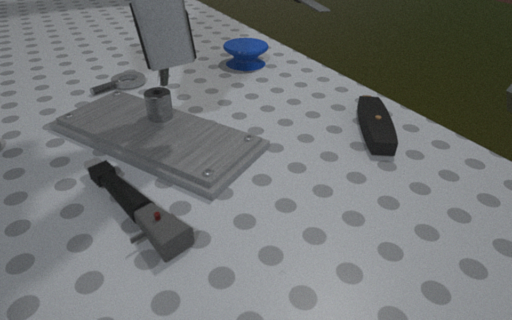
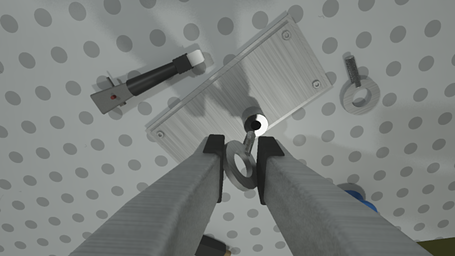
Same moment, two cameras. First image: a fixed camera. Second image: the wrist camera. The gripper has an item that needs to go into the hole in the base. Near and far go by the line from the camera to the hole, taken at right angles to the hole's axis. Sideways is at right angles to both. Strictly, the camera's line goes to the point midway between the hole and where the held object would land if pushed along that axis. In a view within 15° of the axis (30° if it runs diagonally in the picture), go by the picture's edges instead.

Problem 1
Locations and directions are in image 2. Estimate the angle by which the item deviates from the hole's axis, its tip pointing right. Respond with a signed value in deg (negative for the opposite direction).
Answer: 18
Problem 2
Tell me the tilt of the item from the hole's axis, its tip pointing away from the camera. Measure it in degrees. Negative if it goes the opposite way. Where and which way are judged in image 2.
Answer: 0
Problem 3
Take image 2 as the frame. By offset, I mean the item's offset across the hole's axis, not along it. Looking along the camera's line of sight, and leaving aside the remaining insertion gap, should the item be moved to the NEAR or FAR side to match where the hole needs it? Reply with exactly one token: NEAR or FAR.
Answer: NEAR
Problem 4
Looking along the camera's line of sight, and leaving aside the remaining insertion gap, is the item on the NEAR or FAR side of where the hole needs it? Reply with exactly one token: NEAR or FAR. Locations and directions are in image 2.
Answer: FAR
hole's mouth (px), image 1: [156, 92]
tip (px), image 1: [162, 83]
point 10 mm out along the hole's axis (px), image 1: [154, 76]
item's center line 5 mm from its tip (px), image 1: [163, 76]
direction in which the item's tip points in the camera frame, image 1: [-0.21, 0.65, 0.73]
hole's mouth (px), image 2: [256, 125]
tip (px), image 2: [251, 134]
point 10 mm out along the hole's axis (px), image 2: [258, 131]
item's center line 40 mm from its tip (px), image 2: [236, 177]
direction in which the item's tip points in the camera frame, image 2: [0.26, -0.46, 0.85]
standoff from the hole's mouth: 6.4 mm
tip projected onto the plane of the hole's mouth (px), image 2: [250, 130]
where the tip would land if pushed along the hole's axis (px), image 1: [164, 93]
